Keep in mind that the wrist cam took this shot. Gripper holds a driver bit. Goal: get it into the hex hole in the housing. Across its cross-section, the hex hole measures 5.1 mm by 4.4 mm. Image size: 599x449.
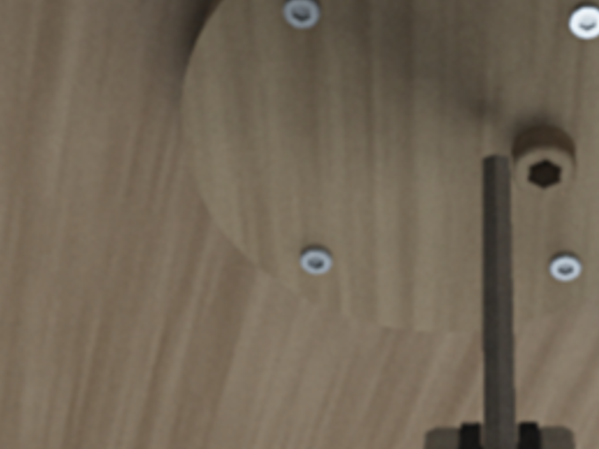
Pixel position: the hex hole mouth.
x=544, y=174

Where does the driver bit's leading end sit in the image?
x=496, y=161

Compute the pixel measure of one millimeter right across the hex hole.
7.5

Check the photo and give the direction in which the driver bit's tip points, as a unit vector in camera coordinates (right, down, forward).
[-0.03, -0.80, 0.59]

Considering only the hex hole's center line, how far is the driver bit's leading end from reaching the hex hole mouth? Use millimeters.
1.9 mm

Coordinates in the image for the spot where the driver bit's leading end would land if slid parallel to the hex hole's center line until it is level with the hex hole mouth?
x=496, y=152

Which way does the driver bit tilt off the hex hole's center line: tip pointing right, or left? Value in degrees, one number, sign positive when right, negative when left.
0.0

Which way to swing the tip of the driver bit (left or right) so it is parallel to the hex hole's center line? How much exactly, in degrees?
0.0°

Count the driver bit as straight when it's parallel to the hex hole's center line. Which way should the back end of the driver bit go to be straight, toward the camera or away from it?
Toward the camera, by 18.6°.

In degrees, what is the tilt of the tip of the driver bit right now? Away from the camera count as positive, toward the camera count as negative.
-18.6°

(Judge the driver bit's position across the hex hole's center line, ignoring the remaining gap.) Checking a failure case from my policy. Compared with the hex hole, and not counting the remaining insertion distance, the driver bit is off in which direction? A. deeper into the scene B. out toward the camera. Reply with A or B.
B

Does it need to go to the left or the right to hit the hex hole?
right

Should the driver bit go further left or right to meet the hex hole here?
right
